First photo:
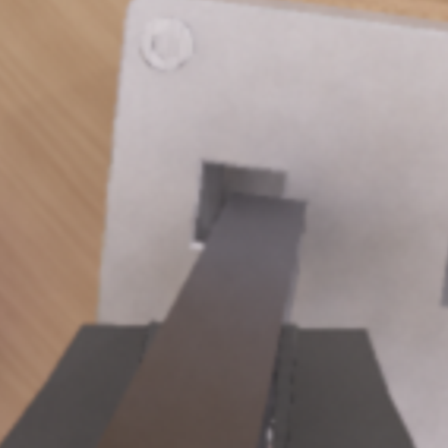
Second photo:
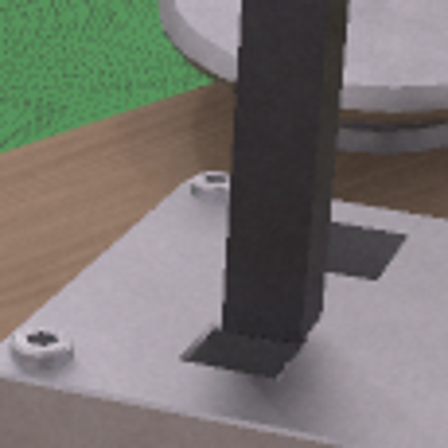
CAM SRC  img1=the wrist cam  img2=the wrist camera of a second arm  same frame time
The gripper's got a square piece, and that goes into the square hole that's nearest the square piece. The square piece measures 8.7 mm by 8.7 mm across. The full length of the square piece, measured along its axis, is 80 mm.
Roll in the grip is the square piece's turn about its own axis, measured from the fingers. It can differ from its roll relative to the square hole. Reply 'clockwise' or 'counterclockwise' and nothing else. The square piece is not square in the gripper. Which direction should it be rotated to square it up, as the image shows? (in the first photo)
counterclockwise
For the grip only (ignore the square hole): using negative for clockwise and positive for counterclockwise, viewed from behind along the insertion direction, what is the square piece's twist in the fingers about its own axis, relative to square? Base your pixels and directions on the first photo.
-7°
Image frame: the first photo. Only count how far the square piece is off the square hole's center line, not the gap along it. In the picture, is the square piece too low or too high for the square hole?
It's too low in the picture.
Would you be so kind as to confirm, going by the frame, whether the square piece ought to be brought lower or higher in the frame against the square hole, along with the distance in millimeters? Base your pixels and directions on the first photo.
Higher, 2.4 mm
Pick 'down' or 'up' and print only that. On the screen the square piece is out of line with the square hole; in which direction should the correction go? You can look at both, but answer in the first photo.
up
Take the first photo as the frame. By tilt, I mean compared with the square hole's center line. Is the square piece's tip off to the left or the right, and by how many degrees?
The left, 2°
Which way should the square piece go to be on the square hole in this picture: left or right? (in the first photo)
left
